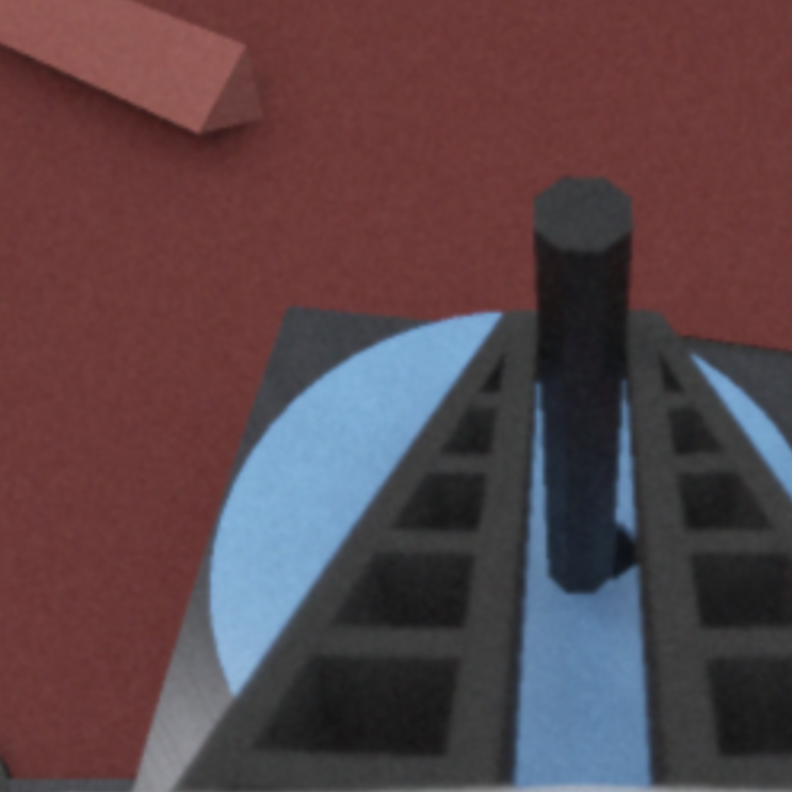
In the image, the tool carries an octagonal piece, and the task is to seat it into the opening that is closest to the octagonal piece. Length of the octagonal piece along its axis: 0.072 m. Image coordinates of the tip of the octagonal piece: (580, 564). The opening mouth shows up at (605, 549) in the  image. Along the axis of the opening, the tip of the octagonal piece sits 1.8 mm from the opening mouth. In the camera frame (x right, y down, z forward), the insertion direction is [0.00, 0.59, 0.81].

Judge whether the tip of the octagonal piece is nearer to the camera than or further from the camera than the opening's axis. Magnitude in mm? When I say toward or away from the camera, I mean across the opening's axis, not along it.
3.4 mm nearer
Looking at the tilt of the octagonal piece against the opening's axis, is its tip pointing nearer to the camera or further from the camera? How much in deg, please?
1° further
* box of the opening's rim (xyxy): [570, 519, 639, 579]
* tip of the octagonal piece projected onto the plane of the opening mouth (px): (580, 570)
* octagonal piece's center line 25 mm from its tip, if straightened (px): (579, 469)
